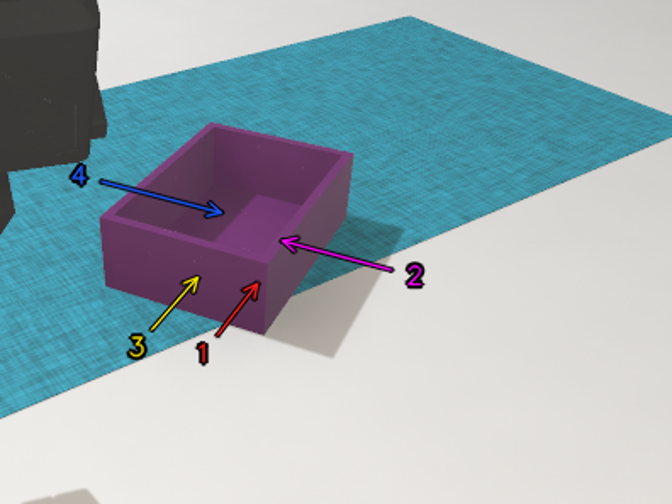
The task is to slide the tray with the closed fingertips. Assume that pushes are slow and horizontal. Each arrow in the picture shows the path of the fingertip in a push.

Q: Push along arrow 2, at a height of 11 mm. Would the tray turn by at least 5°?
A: No
